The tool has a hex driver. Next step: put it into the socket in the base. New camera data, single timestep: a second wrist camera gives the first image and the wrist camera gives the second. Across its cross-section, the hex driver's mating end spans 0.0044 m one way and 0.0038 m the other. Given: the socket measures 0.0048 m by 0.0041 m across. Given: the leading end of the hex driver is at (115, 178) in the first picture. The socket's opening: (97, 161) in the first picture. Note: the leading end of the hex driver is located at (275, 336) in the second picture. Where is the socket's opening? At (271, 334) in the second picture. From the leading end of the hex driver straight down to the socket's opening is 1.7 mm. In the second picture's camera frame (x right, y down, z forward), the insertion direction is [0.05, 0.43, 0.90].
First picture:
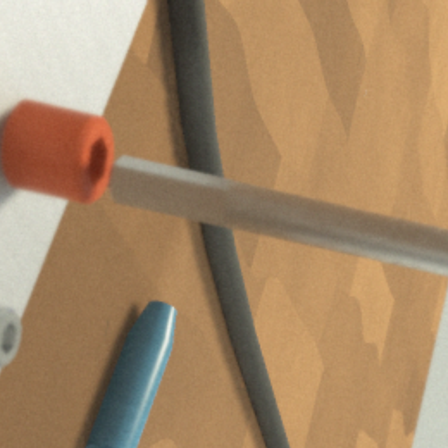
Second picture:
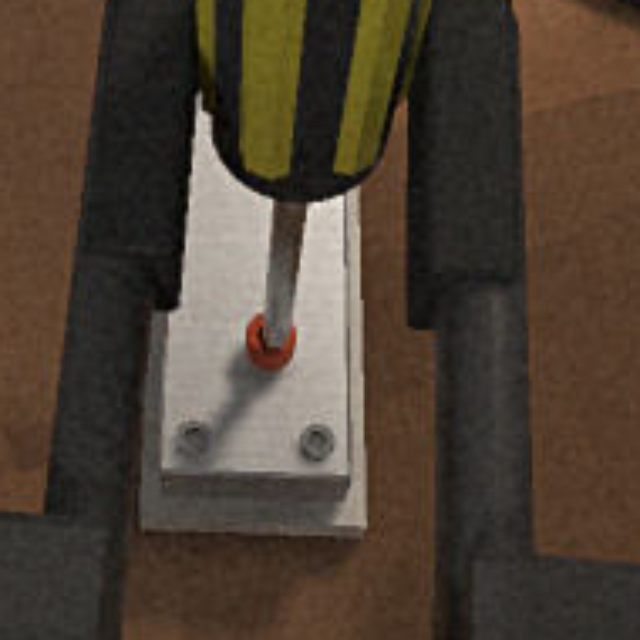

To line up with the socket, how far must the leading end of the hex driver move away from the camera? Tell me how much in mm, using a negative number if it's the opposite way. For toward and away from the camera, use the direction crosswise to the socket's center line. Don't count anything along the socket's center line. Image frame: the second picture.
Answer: 0.9
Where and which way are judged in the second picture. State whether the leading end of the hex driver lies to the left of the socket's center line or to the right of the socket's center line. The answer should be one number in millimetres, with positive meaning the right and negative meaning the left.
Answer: 0.8
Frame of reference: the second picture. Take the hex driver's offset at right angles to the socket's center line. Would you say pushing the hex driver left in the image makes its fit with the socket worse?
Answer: No
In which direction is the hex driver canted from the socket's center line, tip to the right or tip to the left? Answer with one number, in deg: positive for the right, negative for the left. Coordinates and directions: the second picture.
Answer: 0
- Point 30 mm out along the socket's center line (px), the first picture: (435, 237)
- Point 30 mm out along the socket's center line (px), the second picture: (278, 263)
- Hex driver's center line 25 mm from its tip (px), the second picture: (282, 278)
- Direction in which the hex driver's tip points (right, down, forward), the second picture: [0.05, 0.43, 0.90]
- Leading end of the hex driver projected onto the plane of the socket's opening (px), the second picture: (275, 340)
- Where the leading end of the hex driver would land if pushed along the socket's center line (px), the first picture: (96, 174)
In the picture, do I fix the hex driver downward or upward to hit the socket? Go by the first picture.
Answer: Fix it upward in the picture.
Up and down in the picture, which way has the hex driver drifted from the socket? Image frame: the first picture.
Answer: Down
